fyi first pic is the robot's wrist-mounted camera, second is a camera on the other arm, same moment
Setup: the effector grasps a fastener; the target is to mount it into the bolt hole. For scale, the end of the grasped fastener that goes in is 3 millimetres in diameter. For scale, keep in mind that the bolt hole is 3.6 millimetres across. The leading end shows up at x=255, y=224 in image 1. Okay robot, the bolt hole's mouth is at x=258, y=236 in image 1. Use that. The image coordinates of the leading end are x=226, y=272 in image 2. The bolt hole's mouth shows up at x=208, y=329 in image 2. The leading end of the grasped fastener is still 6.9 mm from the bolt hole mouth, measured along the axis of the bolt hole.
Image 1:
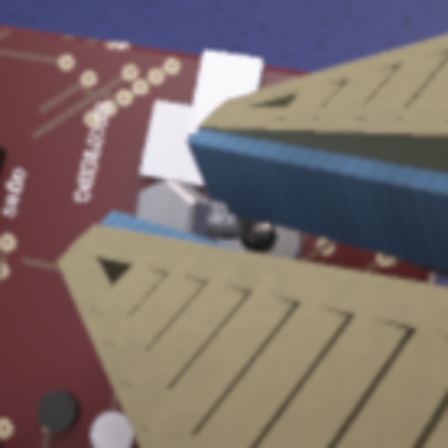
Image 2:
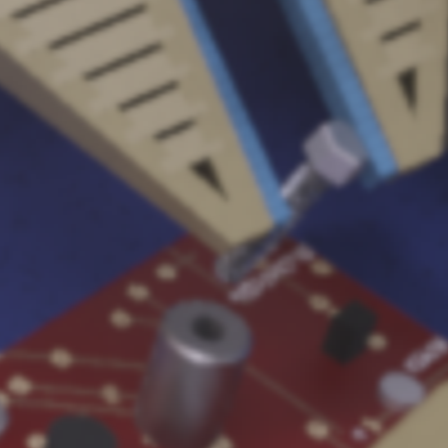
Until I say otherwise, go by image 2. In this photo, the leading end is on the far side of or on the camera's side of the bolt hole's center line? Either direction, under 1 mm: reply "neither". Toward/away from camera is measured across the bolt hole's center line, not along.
neither
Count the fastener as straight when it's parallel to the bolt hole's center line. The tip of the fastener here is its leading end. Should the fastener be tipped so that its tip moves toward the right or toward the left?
Its tip should move toward the right.
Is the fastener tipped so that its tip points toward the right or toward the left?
Its tip points toward the left.
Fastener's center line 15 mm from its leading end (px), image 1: x=183, y=217
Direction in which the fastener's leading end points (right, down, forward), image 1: [0.47, 0.18, 0.87]
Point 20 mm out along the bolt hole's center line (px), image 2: x=264, y=159
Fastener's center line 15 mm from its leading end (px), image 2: x=325, y=166
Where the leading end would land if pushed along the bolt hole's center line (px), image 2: x=208, y=328
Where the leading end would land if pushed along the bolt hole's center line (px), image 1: x=258, y=236
